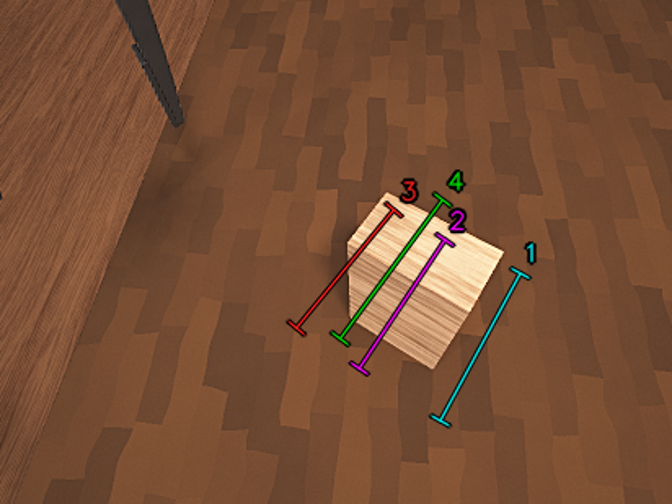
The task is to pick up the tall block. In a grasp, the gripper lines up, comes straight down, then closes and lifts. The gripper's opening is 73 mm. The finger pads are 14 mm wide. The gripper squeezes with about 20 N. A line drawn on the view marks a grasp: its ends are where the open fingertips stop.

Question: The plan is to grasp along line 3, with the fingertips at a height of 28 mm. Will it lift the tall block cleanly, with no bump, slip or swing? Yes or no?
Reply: No
